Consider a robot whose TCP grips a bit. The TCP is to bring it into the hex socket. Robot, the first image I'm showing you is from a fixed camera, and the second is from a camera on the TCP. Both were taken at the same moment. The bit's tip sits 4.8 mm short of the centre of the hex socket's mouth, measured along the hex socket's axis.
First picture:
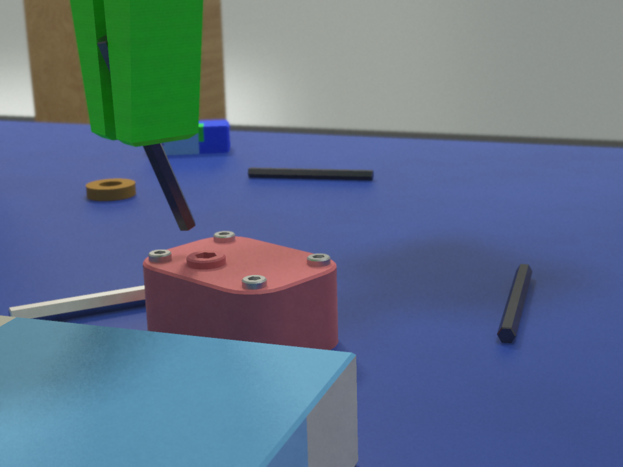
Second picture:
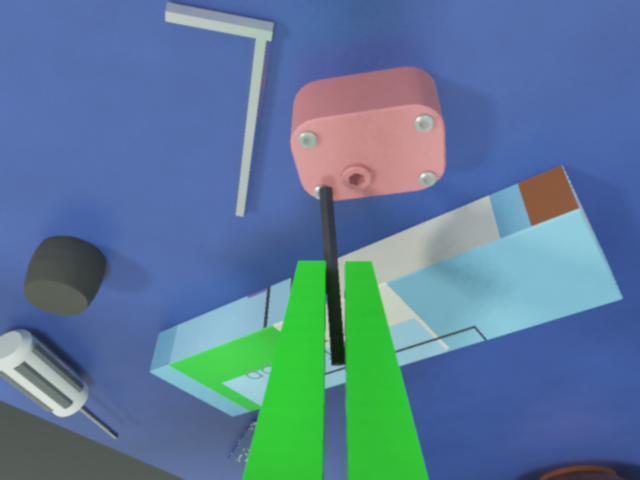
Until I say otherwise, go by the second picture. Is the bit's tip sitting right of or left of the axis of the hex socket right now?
Left
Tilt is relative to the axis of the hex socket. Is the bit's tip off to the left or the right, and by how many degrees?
The left, 4°
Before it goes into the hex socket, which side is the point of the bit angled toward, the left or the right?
It's angled toward the left.
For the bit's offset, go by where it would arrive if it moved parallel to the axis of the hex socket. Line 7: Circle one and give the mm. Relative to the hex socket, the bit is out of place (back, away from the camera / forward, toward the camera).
Forward, toward the camera, 1 mm
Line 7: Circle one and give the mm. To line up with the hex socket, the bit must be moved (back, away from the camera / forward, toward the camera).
Back, away from the camera, 1 mm
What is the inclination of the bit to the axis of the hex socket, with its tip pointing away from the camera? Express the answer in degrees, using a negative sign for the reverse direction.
-23
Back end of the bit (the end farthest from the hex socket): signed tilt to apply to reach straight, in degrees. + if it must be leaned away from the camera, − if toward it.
-23°
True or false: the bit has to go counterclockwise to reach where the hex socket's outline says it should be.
True.
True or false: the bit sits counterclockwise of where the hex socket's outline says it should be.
False.
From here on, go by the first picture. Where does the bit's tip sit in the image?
[188, 226]
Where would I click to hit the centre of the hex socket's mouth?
[205, 255]
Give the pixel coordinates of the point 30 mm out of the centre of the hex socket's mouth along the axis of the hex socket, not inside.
[198, 123]
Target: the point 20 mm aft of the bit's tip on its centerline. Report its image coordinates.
[156, 154]
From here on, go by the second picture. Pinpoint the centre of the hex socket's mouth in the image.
[356, 179]
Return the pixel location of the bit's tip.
[325, 188]
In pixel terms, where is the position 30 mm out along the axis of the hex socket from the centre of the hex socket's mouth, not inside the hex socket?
[359, 260]
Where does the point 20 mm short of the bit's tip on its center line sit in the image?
[330, 256]
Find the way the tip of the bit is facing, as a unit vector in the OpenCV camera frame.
[-0.07, -0.94, 0.33]
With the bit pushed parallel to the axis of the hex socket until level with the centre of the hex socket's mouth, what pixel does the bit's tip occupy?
[325, 177]
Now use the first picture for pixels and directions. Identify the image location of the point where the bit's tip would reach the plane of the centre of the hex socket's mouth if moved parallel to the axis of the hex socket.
[189, 246]
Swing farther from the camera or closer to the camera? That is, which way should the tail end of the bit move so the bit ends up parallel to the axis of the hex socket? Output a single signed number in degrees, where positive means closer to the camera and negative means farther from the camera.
-16
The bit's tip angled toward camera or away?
away
